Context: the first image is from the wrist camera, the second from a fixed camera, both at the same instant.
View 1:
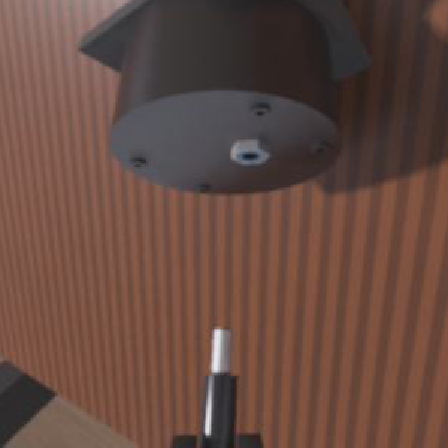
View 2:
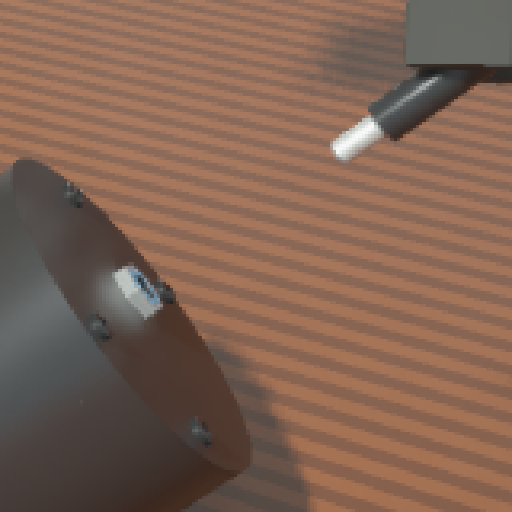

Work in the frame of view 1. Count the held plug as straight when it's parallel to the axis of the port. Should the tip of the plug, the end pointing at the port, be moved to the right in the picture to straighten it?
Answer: No
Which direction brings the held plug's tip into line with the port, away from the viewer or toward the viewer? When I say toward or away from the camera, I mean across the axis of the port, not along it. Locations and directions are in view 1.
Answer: toward
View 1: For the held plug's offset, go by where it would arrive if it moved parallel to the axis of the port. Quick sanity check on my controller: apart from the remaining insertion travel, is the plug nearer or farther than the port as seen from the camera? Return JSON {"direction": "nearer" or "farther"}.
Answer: {"direction": "farther"}
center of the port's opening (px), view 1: (250, 156)
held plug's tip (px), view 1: (224, 327)
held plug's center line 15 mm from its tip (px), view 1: (220, 394)
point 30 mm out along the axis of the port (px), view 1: (251, 249)
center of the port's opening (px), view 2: (144, 286)
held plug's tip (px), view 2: (336, 155)
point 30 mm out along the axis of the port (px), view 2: (259, 207)
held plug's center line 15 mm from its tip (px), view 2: (398, 112)
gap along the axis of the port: 50.3 mm
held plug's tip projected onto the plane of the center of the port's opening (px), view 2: (138, 292)
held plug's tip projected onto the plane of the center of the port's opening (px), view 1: (227, 159)
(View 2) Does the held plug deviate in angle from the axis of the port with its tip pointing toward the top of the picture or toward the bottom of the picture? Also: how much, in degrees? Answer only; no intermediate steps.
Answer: down, 0.6°
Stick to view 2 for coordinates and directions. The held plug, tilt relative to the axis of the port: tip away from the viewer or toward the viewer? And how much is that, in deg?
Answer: away, 2.1°
